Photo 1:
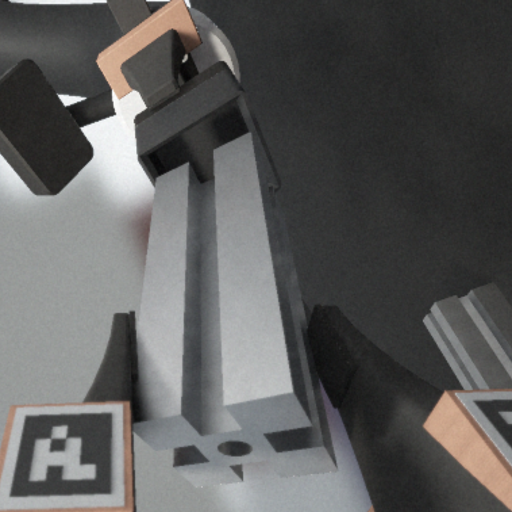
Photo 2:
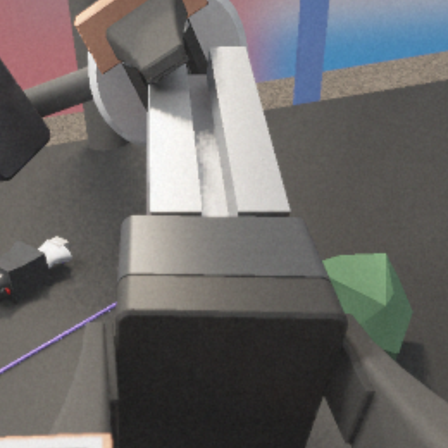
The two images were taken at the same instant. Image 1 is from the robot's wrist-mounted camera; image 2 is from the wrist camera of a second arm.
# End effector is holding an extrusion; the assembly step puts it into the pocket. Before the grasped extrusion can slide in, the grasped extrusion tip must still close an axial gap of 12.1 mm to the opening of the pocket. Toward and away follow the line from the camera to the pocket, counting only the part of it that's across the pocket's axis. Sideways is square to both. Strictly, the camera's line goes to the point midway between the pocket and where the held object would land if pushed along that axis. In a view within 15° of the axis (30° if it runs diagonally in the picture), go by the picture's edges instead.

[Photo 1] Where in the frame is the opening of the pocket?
(211, 171)

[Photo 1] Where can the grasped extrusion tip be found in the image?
(220, 195)

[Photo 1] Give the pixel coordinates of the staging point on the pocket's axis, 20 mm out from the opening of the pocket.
(221, 202)

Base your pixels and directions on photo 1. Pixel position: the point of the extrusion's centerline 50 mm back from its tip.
(227, 312)

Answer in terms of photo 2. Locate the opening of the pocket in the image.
(204, 293)

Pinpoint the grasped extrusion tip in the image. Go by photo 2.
(211, 264)

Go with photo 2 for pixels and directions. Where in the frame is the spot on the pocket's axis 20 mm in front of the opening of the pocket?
(198, 246)

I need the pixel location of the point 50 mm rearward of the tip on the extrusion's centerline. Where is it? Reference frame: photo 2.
(198, 151)

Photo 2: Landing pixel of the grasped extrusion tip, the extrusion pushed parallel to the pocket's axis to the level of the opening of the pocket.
(216, 293)

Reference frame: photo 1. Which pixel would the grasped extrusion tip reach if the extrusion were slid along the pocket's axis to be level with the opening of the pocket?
(214, 177)

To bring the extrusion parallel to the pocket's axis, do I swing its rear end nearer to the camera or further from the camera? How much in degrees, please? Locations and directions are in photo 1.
Nearer, 1°

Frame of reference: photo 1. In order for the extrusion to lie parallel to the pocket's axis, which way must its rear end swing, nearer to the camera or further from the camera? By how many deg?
Nearer, 1°

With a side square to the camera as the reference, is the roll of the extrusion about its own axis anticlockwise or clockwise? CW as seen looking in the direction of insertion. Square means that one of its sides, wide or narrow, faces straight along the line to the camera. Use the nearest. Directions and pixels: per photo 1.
Anticlockwise

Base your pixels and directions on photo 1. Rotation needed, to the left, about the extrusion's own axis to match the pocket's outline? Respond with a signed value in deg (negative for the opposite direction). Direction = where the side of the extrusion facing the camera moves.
0

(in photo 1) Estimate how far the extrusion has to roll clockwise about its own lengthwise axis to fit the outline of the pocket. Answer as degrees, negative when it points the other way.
0

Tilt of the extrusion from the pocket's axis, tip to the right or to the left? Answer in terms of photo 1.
Right

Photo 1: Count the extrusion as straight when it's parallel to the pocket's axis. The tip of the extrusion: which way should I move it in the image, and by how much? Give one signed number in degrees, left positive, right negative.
8°

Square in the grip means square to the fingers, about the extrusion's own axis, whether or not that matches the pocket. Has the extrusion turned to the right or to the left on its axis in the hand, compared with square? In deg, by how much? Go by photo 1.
Left, 30°

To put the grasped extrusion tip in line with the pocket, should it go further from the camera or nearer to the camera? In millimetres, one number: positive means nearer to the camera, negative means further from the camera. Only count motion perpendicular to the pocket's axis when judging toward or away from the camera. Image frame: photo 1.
2.6

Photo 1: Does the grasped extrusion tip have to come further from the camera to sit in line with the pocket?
No

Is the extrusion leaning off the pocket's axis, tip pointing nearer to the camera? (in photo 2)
No

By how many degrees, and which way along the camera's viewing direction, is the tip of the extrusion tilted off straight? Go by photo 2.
8° away from the camera
